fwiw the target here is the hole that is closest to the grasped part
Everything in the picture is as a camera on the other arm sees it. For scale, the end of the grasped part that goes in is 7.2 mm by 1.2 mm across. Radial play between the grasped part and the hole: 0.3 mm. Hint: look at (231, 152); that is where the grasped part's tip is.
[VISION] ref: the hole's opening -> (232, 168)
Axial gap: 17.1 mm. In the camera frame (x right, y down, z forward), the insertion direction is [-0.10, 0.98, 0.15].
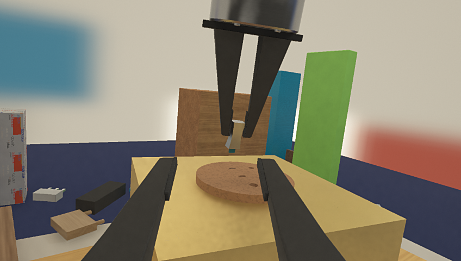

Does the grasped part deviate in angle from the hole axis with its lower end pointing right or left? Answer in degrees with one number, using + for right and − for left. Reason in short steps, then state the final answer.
Lower end at (231, 152)
30 mm back along its center line: (237, 124)
If it were straight, that would be at (234, 123)
The difference has a component of 3.2 px right
At about 1.0 px/mm, that's 3.2 / 1.0 = 3.2 mm
Its back end leans asin(3.2 / 30) = 6° that way, so its lower end points left
Answer: -6
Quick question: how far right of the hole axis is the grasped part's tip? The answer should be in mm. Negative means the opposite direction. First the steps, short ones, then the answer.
Lower end at (231, 152), hole at (232, 168)
Gap along the axis ≈ 17.1 mm
Pushed straight in, it lands at (229, 168)
Its miss has a component of 2.4 px left
Scale that way ≈ 0.97 px/mm
Offset = 2.4 / 0.97 = 2.5 mm
Answer: -2.5
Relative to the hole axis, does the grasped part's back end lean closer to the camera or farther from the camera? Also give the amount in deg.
6 deg closer
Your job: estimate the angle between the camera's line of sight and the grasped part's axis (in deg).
70
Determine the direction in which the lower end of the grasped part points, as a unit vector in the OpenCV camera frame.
[-0.20, 0.95, 0.26]
